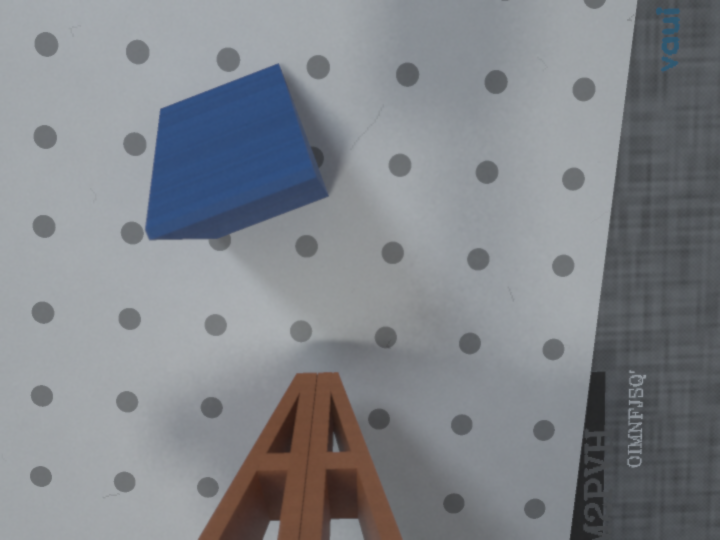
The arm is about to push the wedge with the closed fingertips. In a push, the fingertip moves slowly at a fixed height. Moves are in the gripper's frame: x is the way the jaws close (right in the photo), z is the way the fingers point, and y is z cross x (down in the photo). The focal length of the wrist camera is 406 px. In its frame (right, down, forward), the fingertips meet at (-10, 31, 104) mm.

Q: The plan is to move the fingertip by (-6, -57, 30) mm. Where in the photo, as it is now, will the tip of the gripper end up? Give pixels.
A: (285, 132)

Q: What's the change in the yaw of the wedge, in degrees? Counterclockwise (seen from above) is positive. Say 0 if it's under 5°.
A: 35

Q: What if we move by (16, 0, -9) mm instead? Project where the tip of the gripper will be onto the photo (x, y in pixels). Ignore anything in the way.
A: (385, 418)
